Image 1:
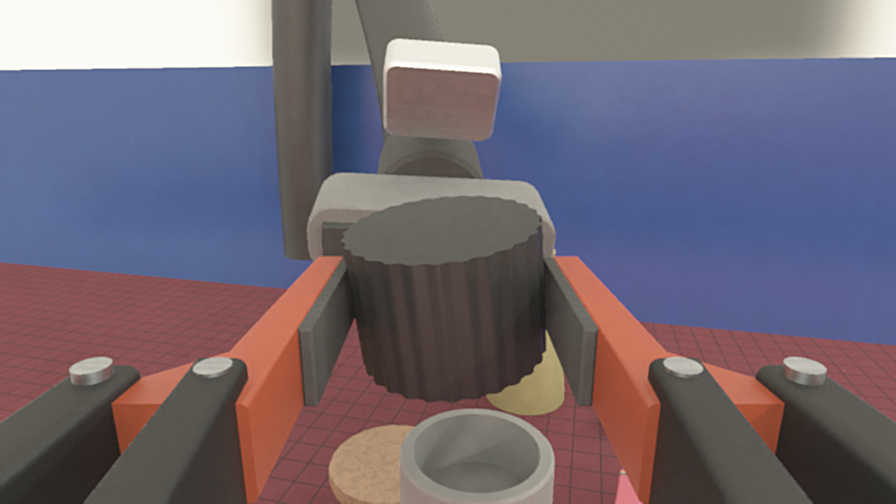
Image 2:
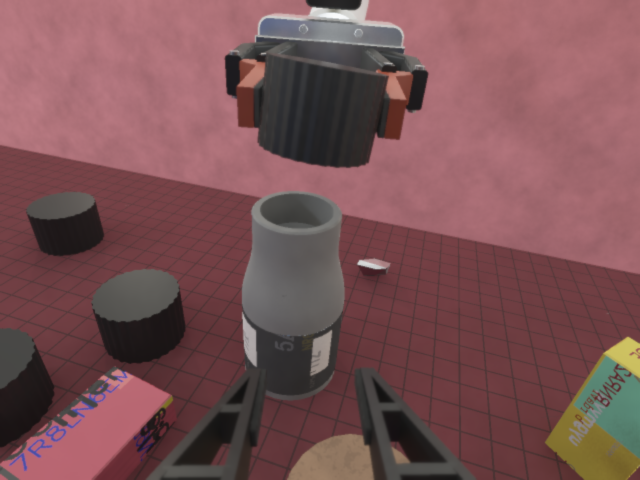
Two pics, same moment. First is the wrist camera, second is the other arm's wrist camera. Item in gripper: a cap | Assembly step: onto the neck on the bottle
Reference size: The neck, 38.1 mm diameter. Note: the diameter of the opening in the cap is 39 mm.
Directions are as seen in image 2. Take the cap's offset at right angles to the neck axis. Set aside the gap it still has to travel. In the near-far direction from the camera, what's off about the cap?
It's too near the camera.
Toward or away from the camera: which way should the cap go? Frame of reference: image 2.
Away from the camera
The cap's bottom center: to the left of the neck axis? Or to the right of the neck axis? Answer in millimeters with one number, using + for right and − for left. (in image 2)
5.4
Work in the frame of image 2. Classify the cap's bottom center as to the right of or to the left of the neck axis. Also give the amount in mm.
5.4 mm right
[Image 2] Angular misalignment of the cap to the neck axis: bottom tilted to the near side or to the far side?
near side
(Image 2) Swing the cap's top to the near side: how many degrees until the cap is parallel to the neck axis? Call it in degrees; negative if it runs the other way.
6
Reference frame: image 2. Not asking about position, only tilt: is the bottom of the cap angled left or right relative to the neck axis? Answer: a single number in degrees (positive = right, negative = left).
-6
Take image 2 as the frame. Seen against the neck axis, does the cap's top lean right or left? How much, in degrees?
6 degrees right
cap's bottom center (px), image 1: (454, 345)
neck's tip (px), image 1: (476, 449)
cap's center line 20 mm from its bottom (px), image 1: (445, 267)
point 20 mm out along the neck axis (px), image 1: (477, 376)
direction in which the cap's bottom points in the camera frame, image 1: [0.10, 0.92, 0.37]
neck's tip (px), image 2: (297, 209)
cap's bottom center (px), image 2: (314, 149)
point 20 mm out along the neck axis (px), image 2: (299, 164)
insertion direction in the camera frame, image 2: [-0.07, 0.84, 0.53]
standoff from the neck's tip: 27.2 mm
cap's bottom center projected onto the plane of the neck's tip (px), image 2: (310, 212)
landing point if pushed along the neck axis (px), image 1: (453, 445)
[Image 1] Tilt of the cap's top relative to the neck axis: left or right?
left
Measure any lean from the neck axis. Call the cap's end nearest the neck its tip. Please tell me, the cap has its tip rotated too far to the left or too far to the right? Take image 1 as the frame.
Too far to the right.
